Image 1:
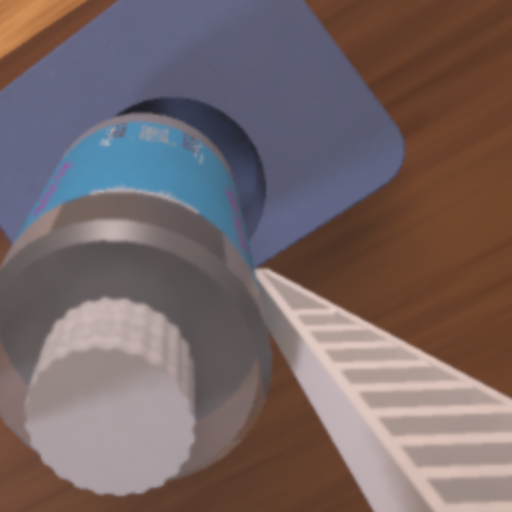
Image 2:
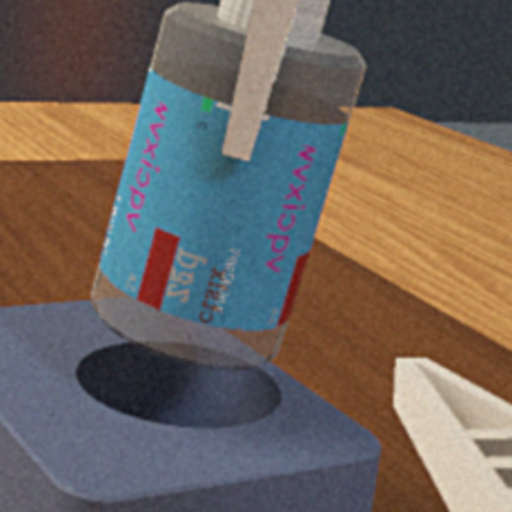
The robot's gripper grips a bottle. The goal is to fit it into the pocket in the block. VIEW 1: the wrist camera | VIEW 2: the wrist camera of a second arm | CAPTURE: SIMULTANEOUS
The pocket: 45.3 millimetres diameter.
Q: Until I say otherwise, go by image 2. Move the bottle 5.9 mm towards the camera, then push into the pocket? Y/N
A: No. That move goes the wrong way. Tilt the bottle's rear end 8.7° left, pivoting on its leading end. Move the bottle 5.9 mm away from the camera. Then guide it straight in.
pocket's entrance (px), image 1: (170, 189)
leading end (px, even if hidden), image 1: (143, 200)
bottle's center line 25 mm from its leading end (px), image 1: (136, 244)
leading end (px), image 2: (182, 328)
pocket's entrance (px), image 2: (178, 381)
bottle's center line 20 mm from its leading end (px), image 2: (207, 241)
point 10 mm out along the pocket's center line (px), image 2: (183, 338)
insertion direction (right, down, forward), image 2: [-0.09, 0.97, 0.21]
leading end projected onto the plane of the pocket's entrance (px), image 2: (175, 392)
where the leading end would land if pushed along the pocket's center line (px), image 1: (146, 188)

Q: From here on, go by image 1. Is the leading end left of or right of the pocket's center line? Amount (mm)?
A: 5.9 mm left

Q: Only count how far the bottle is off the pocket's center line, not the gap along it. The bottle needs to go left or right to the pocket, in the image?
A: Right
